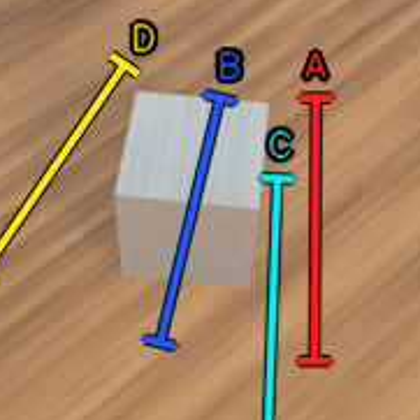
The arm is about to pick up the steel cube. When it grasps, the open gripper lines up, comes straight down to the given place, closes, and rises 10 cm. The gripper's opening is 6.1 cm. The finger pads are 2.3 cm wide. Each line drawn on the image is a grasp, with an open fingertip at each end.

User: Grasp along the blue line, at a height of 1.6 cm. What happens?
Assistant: It's held firmly, and lifts cleanly.
